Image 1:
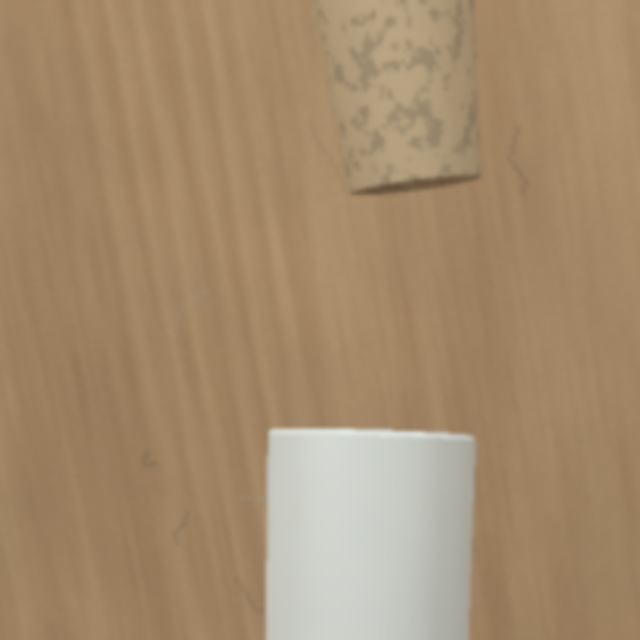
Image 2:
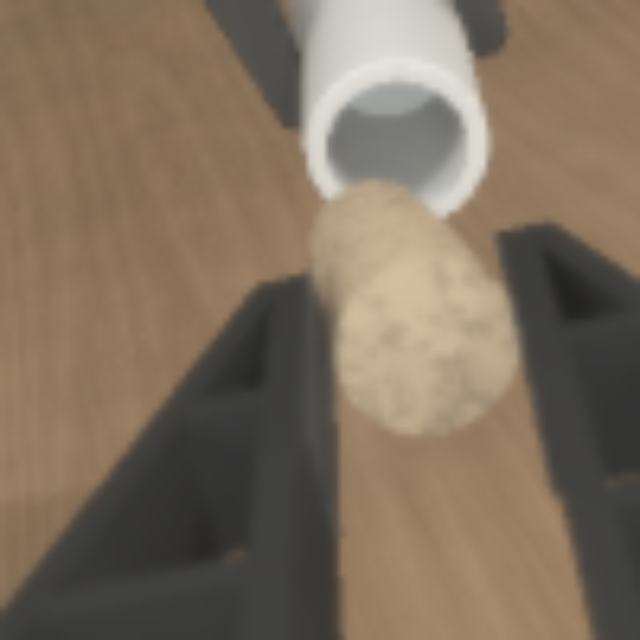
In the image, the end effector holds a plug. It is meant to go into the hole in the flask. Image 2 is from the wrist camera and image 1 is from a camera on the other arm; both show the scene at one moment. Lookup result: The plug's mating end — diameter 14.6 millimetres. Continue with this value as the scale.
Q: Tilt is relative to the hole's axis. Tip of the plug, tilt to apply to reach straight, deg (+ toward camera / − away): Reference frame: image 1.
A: 4.7°

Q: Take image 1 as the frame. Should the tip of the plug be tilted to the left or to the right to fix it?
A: The tip should be tilted to the left.

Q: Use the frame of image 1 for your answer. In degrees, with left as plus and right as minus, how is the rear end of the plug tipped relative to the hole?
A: +8.9°

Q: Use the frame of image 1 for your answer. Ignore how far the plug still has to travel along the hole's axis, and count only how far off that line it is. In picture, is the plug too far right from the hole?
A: Yes
